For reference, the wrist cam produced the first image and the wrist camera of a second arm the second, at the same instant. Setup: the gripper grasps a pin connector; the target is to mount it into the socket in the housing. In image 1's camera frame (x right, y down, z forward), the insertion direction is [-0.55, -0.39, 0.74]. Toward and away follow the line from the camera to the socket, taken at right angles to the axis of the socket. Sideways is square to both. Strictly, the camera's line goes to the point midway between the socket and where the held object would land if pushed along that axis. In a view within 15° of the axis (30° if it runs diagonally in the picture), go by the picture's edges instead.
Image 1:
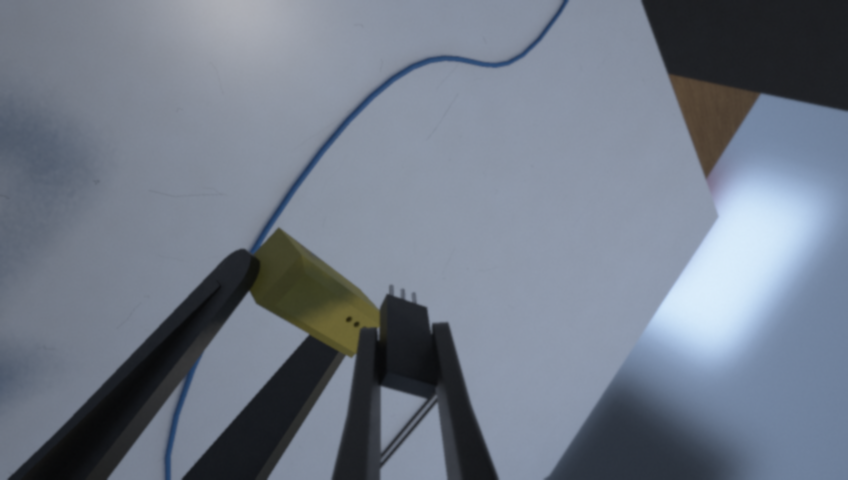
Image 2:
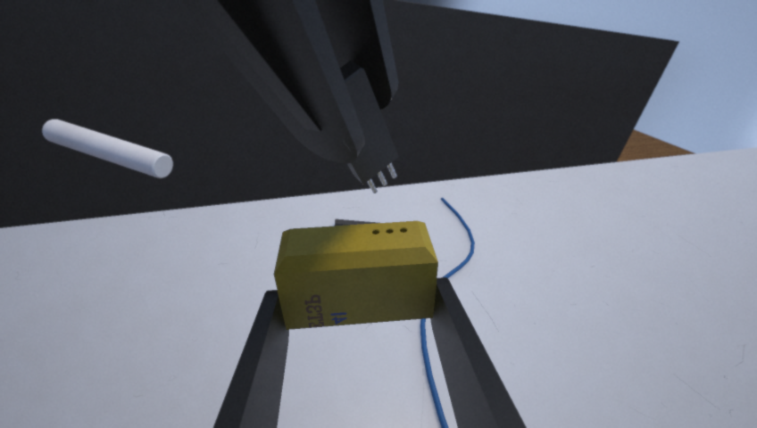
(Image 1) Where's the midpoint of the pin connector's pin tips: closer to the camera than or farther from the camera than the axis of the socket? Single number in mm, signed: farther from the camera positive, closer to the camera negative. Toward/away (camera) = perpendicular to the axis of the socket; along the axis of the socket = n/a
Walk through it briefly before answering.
Image 1: tip at [402, 290], socket at [356, 324]
Image 2: tip at [384, 183], socket at [389, 230]
Let g be the gap along the axis, d the offset away from image 1's camera, and s the offset to the right in image 1
s ≈ 11.8 mm
In image 1 it looks 0.7 mm out along the axis: 0.69 g + 0.72 d - 0.07 s = 0.7
In image 2 it looks -1.0 mm across the axis (right is positive): 1.0 d + 0.01 s = -1.0
Solving: g = 3.4 mm, d = -1.1 mm
Final answer: -1.1

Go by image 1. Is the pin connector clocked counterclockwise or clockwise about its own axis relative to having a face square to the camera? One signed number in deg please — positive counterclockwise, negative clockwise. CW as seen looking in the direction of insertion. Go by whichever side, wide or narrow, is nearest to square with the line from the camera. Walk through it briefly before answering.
Across its tip, its midline runs from [389, 285] to [415, 294]
Square to the camera, that would run from [388, 291] to [416, 289]
So it's rolled about 27° clockwise
Final answer: -27

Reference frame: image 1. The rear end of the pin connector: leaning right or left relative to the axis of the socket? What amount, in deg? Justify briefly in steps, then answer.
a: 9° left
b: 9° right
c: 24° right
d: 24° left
Tip at [402, 290]
20 mm back along its center line: [406, 356]
If it were straight, that would be at [462, 344]
The difference has a component of 48.4 px left
At about 5.96 px/mm, that's 48.4 / 5.96 = 8.1 mm
Its rear end leans asin(8.1 / 20) = 24° that way, so its tip points right
Final answer: d

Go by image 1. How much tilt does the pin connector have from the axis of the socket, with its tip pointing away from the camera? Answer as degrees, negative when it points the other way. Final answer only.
17

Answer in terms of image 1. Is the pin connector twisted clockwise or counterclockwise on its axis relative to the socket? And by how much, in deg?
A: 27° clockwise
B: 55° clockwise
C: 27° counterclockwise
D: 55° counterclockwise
C

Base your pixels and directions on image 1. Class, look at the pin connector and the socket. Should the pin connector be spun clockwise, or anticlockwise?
clockwise

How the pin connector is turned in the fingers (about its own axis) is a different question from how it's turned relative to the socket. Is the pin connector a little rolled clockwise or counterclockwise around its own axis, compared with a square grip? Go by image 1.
clockwise

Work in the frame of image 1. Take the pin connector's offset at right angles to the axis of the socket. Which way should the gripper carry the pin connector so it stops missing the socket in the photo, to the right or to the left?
It should carry it to the left.

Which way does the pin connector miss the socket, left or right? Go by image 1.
right
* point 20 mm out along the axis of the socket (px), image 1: [406, 385]
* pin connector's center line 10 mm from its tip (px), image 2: [369, 152]
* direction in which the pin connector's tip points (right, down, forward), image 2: [0.29, 0.50, 0.81]
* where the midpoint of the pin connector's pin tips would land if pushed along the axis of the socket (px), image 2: [384, 197]
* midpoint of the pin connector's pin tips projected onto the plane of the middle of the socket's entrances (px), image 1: [394, 283]

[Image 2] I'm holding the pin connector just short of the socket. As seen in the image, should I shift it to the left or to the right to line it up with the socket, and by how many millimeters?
To the right, 0.9 mm

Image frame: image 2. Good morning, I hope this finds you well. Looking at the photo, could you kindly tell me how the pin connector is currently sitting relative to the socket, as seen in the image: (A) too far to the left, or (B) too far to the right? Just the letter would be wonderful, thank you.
A
